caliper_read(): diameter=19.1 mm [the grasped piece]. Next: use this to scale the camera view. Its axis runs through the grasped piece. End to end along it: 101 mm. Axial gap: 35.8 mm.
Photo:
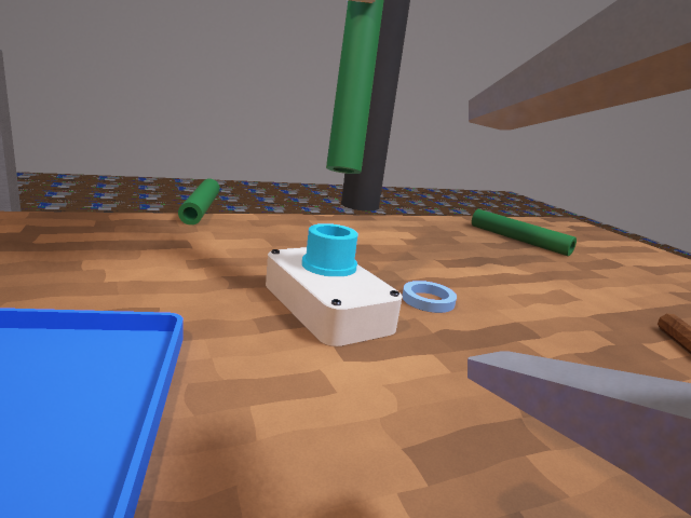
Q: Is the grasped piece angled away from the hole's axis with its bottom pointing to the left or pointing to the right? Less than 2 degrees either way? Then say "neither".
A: neither

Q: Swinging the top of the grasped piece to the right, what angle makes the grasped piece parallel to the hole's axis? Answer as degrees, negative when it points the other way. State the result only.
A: -1

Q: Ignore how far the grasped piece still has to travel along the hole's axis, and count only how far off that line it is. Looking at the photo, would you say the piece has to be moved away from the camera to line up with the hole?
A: Yes

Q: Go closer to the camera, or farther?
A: Farther.

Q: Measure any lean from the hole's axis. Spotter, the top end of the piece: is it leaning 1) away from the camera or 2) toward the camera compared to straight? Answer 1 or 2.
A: 1

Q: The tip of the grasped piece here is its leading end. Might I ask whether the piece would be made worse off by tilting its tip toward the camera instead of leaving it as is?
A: Yes

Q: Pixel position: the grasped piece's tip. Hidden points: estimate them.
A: (343, 170)

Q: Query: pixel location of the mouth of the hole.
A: (333, 230)

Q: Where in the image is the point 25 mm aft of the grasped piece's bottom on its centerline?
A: (349, 124)

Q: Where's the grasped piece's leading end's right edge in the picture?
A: (361, 172)

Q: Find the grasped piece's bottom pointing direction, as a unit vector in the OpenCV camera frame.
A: [-0.13, 0.99, 0.01]

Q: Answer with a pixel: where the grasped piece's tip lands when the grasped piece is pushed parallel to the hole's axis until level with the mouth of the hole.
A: (335, 233)

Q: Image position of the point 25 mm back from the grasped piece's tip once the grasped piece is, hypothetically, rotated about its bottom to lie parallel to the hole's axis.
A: (349, 122)

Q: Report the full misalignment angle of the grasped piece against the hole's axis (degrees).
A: 19
